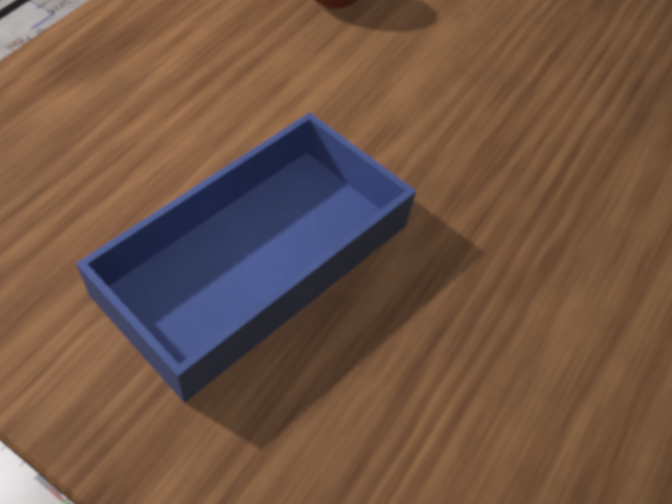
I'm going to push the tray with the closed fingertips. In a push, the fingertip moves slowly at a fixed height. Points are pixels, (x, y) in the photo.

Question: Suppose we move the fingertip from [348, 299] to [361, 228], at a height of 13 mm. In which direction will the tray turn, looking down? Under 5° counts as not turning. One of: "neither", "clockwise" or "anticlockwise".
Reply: anticlockwise
